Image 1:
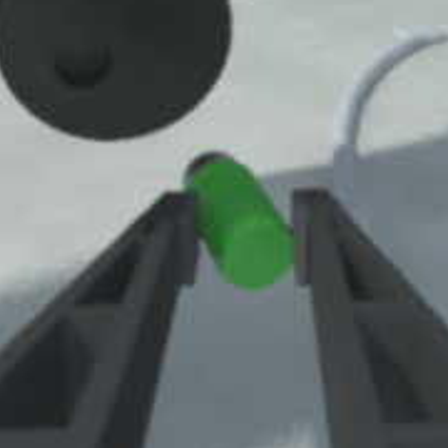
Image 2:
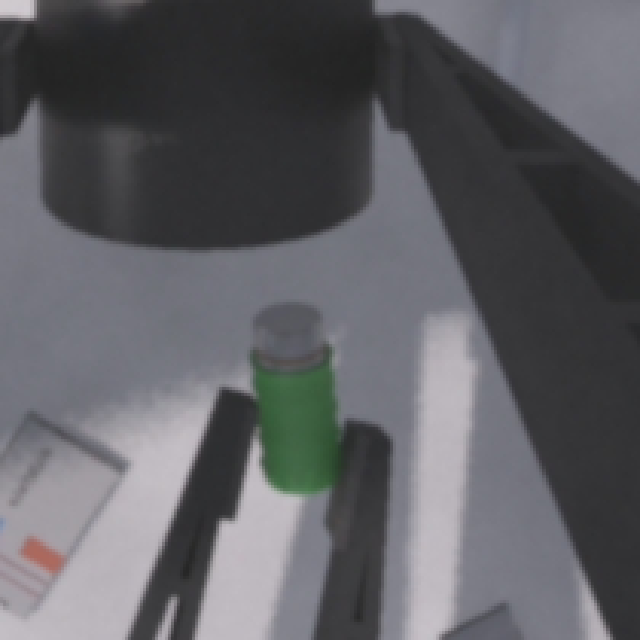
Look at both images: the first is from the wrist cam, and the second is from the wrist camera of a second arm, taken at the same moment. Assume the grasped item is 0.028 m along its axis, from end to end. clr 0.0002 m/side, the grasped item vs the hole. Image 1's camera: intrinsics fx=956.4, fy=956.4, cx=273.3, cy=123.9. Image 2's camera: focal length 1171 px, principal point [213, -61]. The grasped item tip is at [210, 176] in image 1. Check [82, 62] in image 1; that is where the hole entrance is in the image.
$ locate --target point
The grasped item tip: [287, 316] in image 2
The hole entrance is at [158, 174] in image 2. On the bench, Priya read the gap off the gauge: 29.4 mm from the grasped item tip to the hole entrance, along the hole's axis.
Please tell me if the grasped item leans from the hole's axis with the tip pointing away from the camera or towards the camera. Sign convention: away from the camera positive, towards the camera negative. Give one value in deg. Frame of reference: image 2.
0
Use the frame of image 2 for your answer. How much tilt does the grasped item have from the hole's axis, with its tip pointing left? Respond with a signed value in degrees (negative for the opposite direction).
5
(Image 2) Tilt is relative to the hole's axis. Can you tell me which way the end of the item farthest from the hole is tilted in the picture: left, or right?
Right
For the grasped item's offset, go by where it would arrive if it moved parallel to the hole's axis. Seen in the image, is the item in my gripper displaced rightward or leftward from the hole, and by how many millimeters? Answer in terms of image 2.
Rightward, 20.1 mm
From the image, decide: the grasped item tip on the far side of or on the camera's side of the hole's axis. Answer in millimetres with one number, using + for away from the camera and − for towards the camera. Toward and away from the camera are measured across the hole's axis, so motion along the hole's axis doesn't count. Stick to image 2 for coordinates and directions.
12.8
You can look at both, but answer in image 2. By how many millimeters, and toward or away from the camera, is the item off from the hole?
12.8 mm away from the camera.
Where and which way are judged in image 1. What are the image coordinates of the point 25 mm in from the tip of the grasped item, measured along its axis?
[254, 249]
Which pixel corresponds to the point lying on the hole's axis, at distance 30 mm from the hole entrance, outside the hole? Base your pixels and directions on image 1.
[99, 132]
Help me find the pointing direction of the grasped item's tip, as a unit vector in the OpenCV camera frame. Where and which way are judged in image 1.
[-0.35, -0.45, 0.82]
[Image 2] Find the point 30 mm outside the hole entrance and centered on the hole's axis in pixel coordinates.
[162, 359]
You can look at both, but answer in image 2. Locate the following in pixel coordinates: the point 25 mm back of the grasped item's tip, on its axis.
[300, 456]
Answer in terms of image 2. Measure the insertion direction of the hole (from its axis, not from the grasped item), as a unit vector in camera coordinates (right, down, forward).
[-0.01, -0.99, -0.14]
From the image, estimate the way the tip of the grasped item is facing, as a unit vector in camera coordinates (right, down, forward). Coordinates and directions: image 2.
[-0.10, -0.99, -0.13]
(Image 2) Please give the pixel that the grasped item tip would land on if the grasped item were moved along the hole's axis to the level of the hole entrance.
[286, 146]
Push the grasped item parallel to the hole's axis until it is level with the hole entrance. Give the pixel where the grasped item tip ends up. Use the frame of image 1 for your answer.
[181, 105]
